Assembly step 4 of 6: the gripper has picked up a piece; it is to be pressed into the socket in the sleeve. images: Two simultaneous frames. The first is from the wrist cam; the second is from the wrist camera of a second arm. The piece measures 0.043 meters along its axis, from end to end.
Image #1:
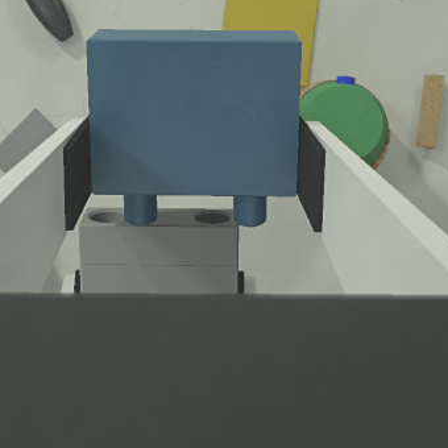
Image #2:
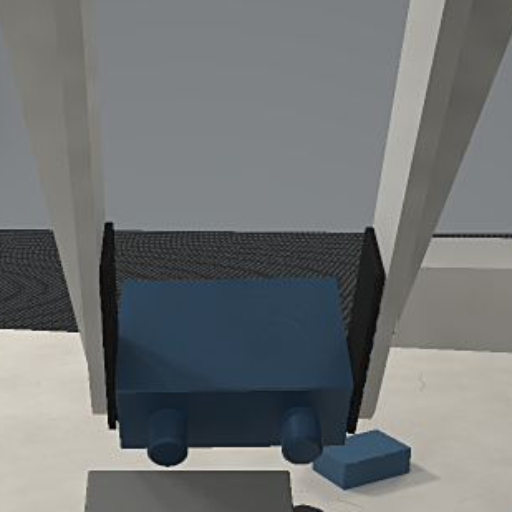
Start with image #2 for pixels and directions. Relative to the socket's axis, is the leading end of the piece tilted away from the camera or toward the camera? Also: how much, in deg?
away, 2.6 deg
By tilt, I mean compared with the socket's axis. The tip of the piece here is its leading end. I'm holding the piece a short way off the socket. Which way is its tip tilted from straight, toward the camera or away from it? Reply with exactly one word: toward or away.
away
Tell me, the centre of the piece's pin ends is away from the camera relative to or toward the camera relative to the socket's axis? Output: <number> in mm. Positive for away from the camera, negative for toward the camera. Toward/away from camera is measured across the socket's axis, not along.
-8
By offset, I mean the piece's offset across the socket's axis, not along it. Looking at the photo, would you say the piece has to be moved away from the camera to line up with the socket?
Yes
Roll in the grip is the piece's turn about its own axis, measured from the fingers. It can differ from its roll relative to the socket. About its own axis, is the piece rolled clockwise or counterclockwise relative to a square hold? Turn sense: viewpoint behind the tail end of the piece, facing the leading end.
clockwise
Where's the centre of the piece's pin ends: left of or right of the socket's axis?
right
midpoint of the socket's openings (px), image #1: (160, 216)
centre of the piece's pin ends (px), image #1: (195, 221)
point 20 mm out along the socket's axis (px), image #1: (159, 134)
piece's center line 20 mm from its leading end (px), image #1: (195, 136)
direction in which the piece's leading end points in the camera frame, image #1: [-0.01, 0.96, 0.27]
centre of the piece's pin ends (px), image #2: (235, 453)
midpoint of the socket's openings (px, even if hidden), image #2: (188, 492)
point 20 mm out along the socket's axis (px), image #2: (188, 422)
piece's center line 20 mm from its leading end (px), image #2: (231, 380)
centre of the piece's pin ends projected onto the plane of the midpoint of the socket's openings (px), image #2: (235, 460)
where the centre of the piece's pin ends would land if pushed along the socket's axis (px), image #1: (195, 228)
